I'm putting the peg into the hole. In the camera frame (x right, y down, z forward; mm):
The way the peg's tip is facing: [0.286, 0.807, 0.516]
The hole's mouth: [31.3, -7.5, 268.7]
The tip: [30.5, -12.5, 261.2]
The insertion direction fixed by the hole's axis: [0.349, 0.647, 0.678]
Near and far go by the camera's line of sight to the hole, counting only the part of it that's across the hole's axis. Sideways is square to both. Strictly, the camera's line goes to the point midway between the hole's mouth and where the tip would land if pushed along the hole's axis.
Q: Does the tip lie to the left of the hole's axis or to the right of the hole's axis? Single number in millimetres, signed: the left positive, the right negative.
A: -1.9
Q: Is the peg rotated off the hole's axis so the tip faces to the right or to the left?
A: Left
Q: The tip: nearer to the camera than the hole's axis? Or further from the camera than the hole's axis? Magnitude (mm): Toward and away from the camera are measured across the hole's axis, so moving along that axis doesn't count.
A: Nearer, 2.1 mm
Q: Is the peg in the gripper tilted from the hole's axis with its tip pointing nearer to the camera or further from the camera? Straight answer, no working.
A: Nearer
